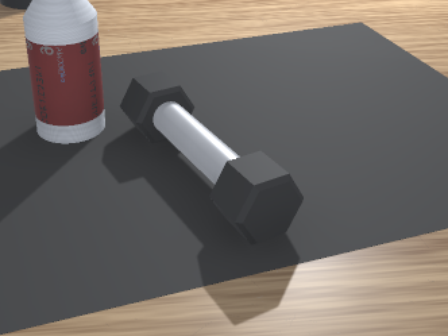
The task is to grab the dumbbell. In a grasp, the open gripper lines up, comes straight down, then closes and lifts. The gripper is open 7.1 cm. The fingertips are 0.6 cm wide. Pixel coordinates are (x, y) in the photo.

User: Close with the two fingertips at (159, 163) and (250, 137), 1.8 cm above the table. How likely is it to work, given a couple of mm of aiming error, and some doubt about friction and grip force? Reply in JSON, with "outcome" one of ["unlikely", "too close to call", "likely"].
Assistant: {"outcome": "likely"}
